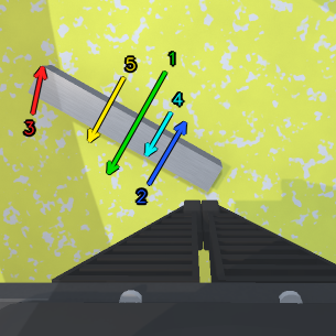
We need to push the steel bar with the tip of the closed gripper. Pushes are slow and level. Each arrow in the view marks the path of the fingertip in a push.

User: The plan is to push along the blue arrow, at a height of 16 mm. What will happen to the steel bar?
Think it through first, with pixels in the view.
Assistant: The push goes from (149, 183) to (184, 123).
In the view, it goes mostly up.
The center of mass is at (129, 128).
The push's line passes right of the center of mass.
Pushing up, right of the center of mass, turns it counterclockwise.
Answer: It slides, and turns counterclockwise by about 30° (seen from above).
